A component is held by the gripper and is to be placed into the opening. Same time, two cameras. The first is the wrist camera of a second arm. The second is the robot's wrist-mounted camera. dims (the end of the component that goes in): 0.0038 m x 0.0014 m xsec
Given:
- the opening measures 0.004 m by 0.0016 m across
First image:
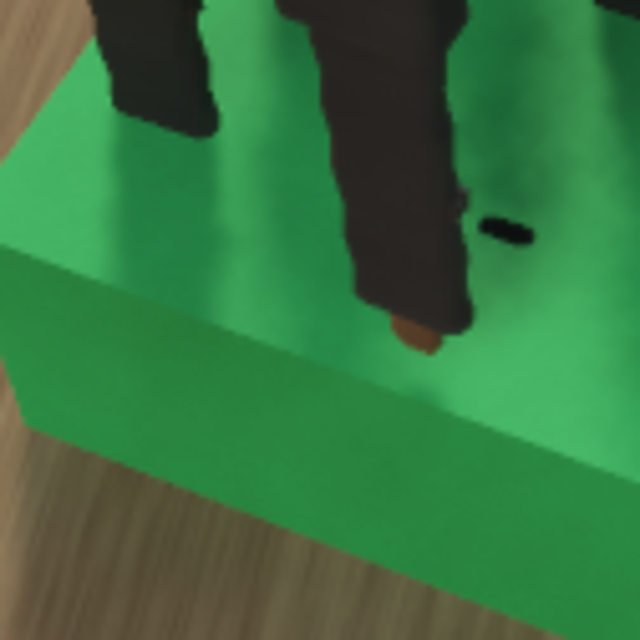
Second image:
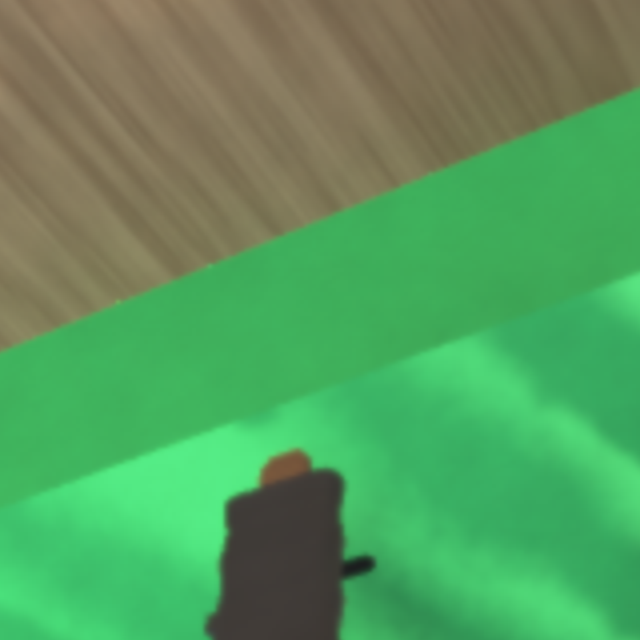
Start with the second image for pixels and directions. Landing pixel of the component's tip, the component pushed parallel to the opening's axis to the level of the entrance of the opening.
(286, 436)
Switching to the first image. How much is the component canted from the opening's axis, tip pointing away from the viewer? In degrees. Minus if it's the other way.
1
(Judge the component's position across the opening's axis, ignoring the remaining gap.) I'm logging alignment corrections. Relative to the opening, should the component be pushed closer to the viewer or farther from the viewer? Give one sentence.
It should be pushed farther from the viewer.
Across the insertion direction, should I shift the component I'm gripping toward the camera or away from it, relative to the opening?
I should shift it away from the camera.
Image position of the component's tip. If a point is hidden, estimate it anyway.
(419, 344)
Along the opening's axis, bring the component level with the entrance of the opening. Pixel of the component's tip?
(422, 368)
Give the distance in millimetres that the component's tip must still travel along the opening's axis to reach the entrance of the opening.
2 mm
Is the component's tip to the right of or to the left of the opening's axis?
left
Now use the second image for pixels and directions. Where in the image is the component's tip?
(286, 458)
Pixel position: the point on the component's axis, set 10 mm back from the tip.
(281, 550)
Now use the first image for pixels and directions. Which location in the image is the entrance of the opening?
(506, 231)
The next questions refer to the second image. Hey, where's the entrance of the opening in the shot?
(349, 568)
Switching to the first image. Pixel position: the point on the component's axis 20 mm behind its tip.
(390, 137)
